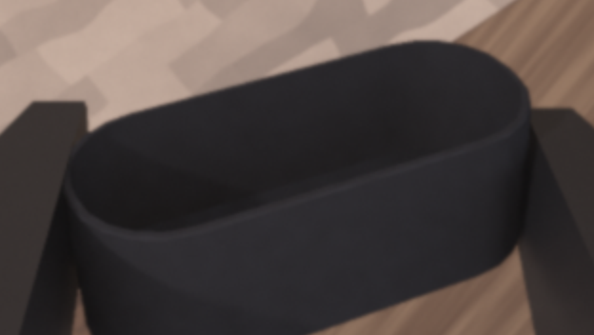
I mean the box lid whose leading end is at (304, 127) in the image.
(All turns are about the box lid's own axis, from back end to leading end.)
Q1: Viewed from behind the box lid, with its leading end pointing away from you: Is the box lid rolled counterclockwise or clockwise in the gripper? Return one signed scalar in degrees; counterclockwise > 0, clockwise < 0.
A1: -22

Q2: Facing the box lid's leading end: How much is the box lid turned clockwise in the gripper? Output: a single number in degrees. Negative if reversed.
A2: -22

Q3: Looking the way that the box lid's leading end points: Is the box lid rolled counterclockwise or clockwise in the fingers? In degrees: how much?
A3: Clockwise, 22°
